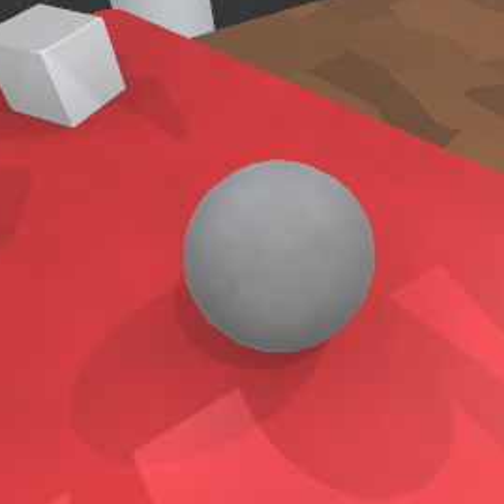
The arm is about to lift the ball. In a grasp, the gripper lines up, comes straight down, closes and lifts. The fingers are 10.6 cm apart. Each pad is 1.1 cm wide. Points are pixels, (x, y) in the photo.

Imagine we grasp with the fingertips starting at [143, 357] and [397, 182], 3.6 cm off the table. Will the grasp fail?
No.
